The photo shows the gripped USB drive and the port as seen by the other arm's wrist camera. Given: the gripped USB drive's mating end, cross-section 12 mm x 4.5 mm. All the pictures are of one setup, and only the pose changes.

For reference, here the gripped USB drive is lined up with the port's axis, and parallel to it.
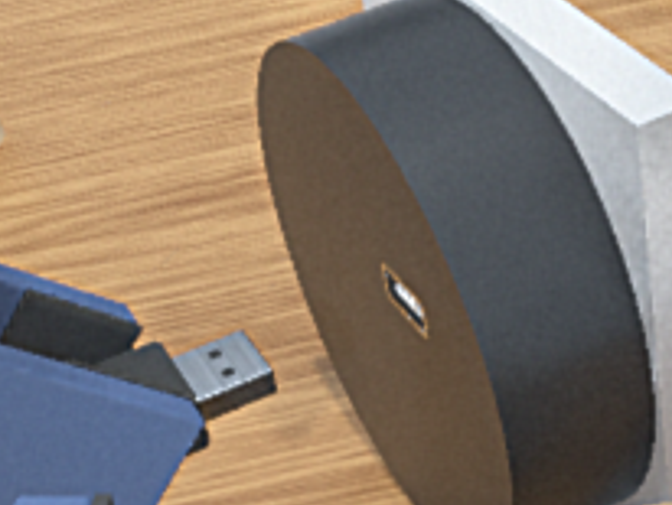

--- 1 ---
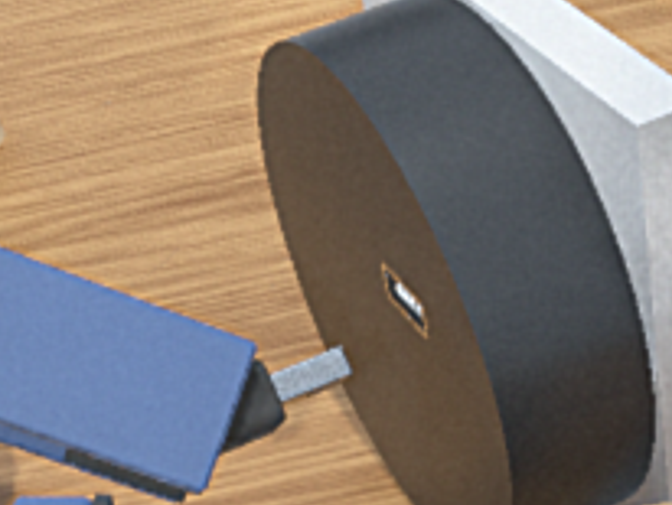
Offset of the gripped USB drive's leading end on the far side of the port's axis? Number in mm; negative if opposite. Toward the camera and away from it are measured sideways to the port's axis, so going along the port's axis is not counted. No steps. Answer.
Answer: 4.8
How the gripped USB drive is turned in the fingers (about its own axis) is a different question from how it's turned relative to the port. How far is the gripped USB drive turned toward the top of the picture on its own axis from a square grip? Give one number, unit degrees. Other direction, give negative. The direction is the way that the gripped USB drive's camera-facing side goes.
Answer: 2
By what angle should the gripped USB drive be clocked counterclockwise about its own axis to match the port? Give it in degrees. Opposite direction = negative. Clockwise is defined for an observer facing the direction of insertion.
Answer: -43

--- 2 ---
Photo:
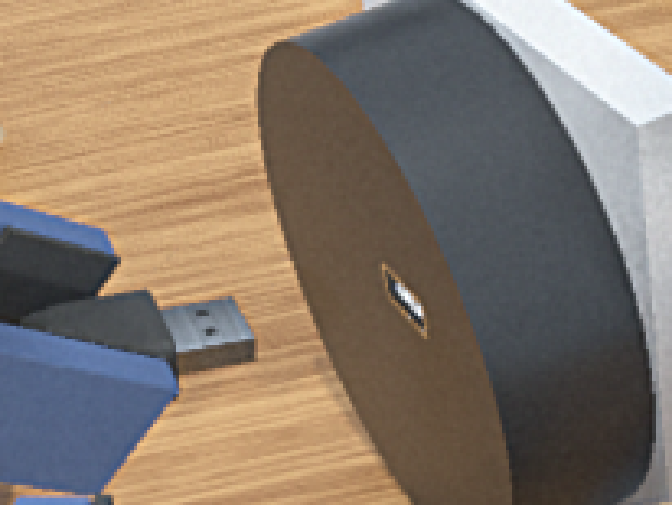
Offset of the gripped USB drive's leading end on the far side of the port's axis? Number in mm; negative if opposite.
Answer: 0.7
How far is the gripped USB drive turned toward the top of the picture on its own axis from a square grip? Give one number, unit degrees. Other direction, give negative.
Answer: 14
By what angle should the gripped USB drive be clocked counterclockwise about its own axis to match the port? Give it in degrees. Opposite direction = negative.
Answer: -1

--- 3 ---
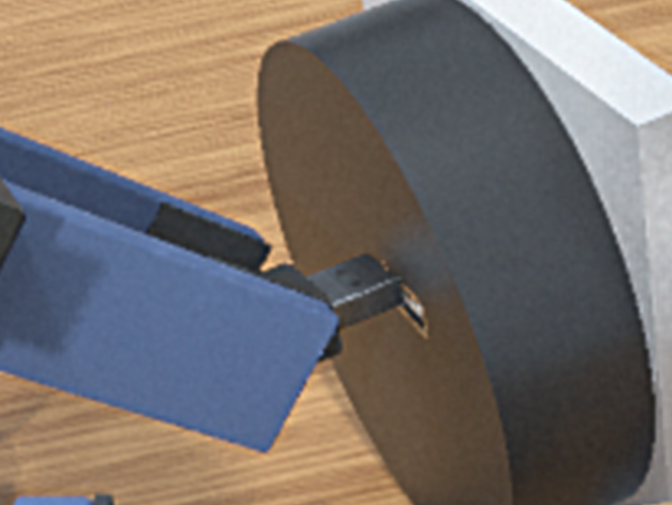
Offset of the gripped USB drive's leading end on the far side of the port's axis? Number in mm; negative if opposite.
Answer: -0.5
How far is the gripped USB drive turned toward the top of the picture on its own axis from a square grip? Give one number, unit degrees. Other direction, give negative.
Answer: 4
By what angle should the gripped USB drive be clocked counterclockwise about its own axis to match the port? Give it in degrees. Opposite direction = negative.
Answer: -9

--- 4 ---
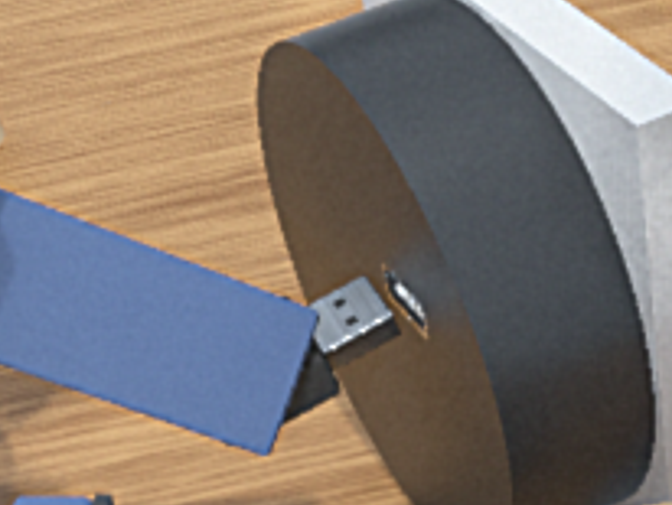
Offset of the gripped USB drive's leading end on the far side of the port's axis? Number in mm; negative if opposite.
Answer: 5.3
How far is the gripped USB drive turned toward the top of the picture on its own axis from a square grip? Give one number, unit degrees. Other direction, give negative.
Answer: -29
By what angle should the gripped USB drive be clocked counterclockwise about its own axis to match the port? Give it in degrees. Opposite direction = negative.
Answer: 0

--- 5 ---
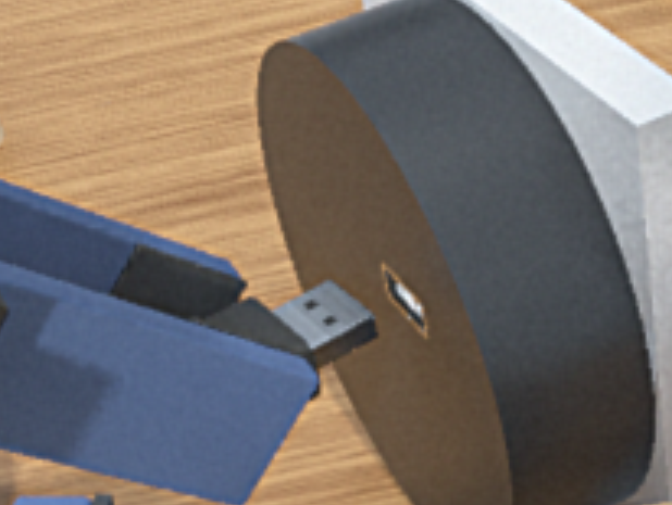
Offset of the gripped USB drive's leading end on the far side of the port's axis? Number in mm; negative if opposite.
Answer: -1.3
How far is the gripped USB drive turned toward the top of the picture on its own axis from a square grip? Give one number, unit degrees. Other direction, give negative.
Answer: 0
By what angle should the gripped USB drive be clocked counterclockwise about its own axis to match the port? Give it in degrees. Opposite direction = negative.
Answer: 2

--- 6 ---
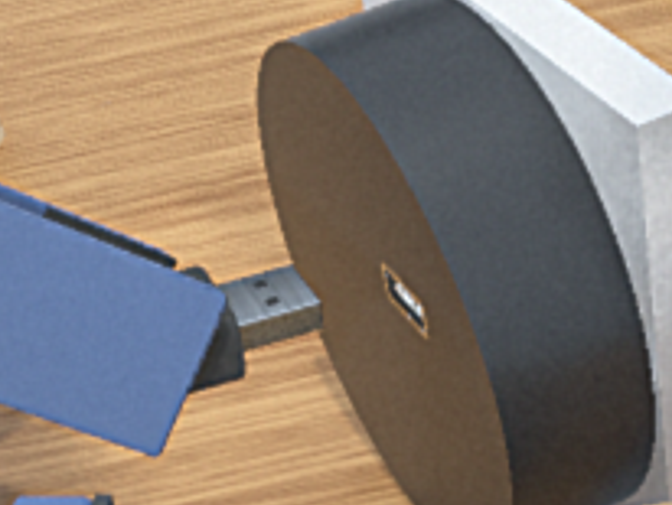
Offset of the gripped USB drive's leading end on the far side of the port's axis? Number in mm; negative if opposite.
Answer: -20.3
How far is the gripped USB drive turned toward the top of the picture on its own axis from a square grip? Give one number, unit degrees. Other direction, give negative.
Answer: -15
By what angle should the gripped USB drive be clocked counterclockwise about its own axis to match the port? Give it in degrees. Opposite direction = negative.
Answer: -4
